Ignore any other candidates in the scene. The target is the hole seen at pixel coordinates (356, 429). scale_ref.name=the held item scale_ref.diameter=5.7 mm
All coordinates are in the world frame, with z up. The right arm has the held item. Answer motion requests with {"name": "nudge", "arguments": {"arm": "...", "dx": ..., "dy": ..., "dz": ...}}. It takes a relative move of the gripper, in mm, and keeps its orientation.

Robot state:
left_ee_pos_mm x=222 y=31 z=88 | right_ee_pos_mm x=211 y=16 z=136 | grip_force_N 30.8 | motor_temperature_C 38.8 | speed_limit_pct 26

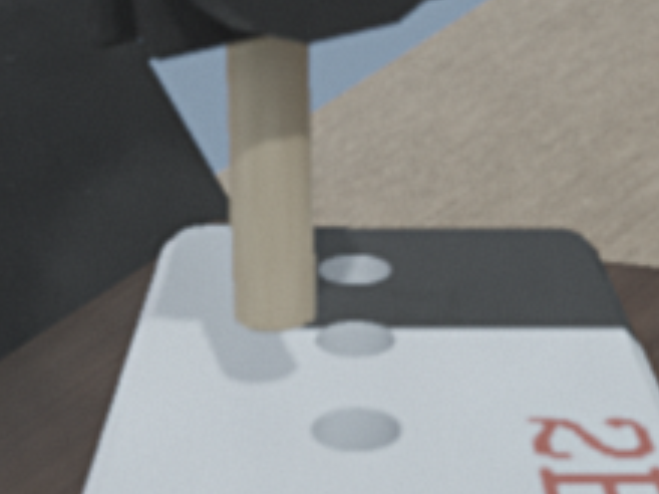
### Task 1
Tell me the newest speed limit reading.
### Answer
26%

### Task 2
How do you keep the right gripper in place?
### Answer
{"name": "nudge", "arguments": {"arm": "right", "dx": 0, "dy": 0, "dz": 0}}
